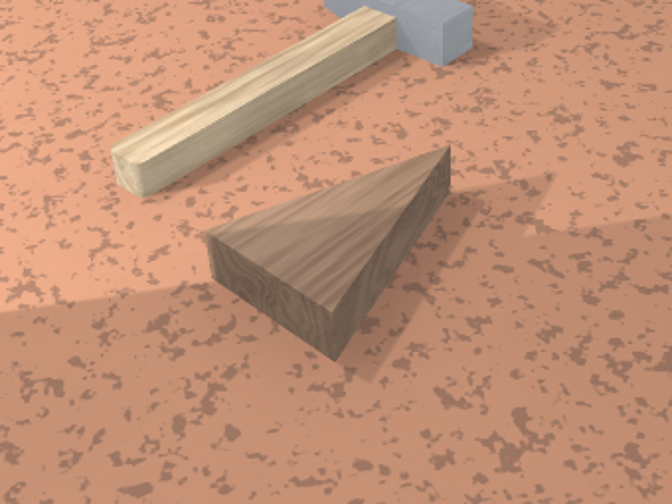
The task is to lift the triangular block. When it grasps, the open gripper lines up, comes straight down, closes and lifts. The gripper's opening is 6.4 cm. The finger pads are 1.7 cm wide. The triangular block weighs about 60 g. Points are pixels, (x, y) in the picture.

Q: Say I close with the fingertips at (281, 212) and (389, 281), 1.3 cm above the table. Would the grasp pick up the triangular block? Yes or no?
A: Yes
